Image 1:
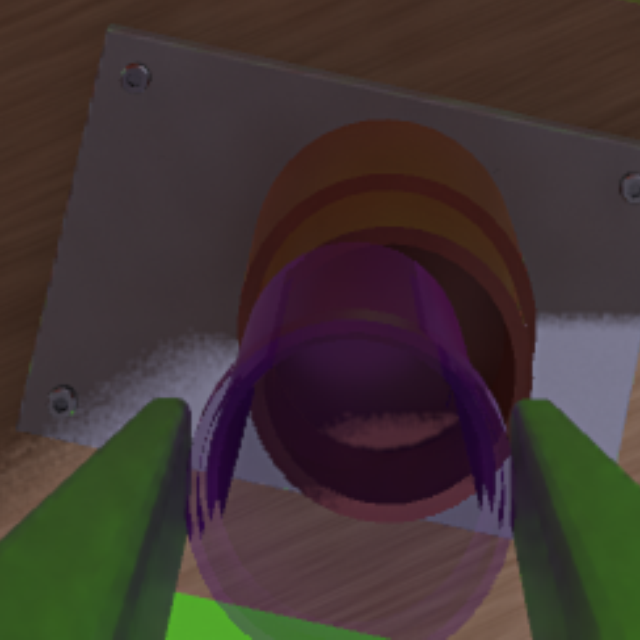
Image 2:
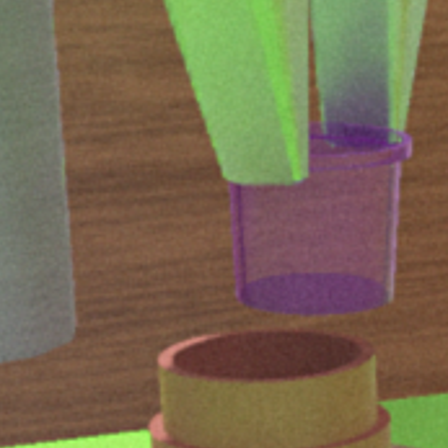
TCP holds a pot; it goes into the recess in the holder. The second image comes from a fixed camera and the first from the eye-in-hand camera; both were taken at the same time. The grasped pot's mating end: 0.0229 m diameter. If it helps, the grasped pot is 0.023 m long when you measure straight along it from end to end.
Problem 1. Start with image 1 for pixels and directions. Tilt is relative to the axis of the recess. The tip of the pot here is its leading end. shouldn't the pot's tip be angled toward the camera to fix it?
yes
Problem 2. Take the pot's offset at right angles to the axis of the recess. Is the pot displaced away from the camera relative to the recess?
No
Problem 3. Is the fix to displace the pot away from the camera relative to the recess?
Yes
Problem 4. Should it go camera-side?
No.
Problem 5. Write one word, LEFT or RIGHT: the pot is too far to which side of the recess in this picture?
LEFT
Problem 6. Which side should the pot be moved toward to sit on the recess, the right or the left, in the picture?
right
